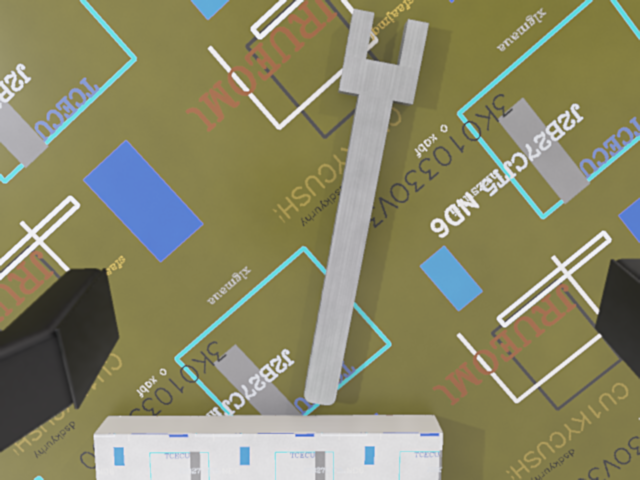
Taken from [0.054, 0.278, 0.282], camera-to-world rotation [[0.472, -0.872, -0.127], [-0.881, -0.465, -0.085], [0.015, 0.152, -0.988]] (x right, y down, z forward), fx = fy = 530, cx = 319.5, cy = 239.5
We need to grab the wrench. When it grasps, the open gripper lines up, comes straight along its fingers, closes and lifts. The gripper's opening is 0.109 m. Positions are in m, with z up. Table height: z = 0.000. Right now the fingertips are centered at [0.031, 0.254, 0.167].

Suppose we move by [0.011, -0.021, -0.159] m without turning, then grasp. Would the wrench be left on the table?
No.
